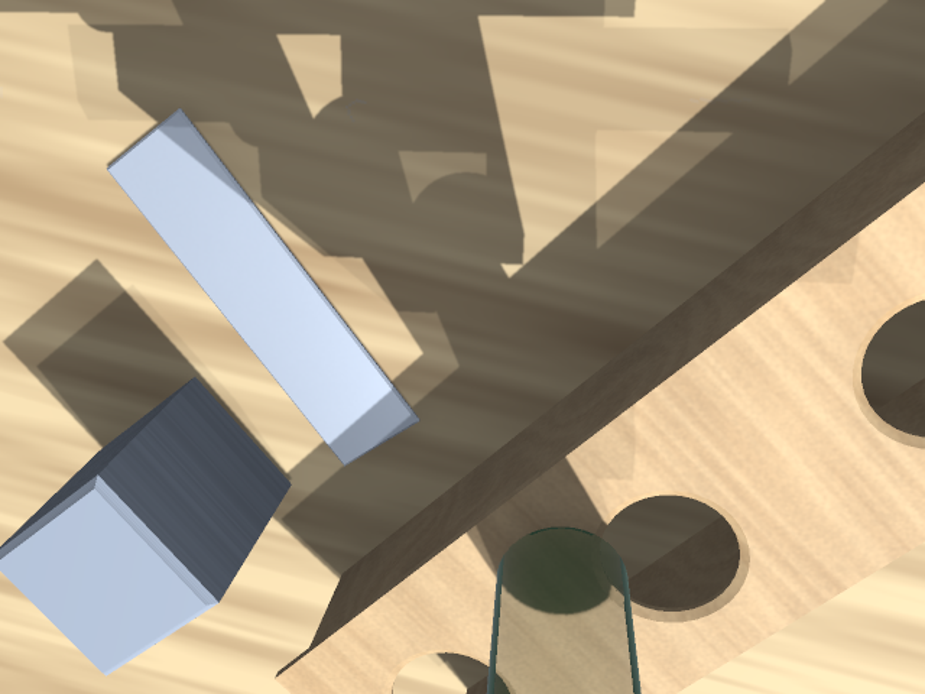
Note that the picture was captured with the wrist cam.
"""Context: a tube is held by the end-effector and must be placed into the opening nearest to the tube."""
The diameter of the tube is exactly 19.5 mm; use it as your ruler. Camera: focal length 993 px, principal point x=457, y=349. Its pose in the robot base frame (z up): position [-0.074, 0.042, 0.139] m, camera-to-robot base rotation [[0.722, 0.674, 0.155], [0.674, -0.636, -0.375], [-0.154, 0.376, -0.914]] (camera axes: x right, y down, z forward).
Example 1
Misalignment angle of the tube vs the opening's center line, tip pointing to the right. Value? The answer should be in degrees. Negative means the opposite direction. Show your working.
Tip at x=561, y=578
20 mm back along its center line: x=563, y=669
If it were straight, that would be at x=552, y=667
The difference has a component of 10.3 px to the right
At about 7.65 px/mm, that's 10.3 / 7.65 = 1.3 mm
Its back end leans asin(1.3 / 20) = 4° that way, so its tip points to the left
Answer: -4
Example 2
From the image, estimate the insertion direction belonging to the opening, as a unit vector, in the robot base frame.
[0.00, 0.00, -1.00]
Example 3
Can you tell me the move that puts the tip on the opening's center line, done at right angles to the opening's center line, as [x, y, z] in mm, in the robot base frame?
[8.8, 13.5, 0.0]
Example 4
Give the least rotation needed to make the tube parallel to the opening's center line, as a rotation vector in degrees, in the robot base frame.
[2, -3, 0]
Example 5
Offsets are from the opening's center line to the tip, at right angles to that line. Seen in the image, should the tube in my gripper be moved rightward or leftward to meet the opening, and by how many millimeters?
Rightward, 15.8 mm
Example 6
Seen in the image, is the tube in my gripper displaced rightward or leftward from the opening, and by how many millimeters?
Leftward, 15.8 mm
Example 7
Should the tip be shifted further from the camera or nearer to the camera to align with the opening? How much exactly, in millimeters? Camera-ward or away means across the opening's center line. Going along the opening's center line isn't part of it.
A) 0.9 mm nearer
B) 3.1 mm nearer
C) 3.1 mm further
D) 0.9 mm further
B
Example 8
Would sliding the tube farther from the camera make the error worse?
Yes
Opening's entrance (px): x=669, y=558
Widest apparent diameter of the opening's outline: 141 px
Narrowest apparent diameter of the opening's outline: 116 px
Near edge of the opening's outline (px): x=671, y=498
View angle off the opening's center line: 34°
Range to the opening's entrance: 15.3 cm
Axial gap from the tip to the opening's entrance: 2.0 mm
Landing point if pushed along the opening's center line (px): x=562, y=570
